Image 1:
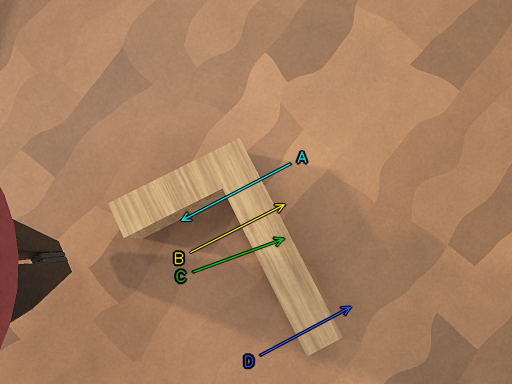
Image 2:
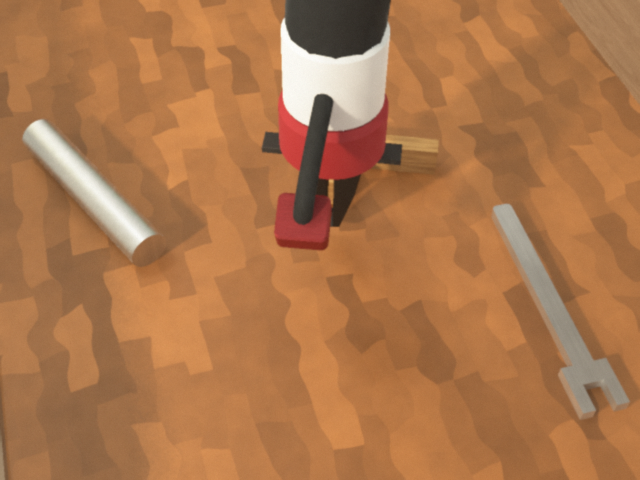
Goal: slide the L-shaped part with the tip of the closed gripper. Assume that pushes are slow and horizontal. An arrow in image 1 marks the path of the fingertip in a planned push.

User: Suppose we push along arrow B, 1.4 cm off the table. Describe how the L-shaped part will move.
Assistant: It slides along with almost no turn.
